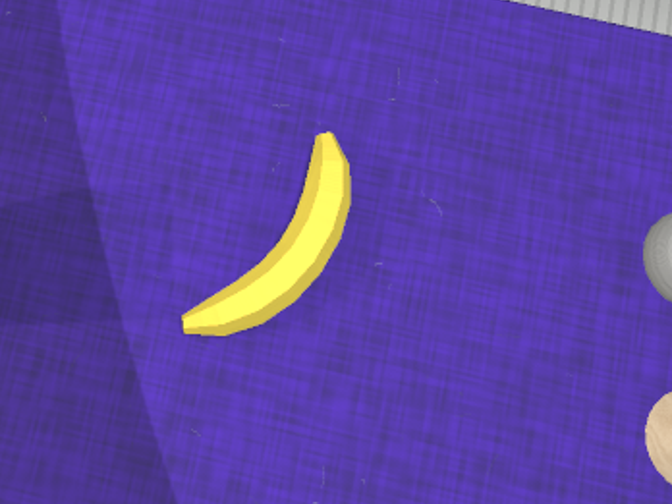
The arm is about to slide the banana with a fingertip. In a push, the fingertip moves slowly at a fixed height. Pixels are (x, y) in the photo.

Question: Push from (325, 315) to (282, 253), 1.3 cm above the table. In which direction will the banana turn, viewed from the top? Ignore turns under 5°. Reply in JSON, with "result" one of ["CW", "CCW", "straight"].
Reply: {"result": "CW"}
